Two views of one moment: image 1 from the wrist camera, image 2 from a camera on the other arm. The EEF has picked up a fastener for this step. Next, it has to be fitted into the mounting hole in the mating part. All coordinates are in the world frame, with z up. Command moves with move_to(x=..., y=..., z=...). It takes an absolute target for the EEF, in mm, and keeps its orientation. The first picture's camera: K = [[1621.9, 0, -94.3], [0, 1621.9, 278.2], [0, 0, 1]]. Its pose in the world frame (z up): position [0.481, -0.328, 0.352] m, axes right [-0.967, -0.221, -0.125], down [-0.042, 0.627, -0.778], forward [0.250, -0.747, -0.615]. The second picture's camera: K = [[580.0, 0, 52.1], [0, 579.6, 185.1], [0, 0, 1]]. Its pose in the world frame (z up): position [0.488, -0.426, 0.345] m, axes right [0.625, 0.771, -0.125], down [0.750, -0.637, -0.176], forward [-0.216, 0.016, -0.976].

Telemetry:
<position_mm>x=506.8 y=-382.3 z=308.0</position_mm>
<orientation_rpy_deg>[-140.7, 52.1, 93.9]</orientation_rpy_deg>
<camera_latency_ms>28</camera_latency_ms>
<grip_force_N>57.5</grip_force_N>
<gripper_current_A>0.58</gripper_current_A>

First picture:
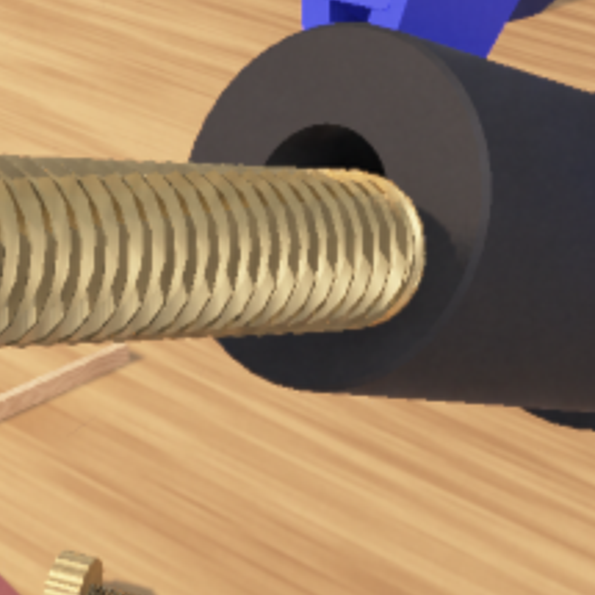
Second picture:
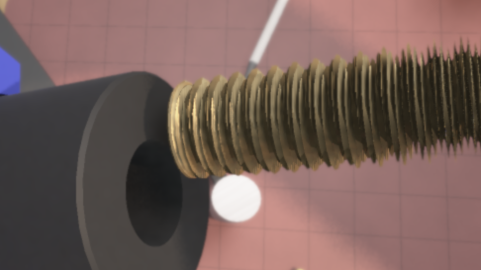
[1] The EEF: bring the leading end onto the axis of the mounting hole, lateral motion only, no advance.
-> move_to(x=511.2, y=-386.9, z=308.3)
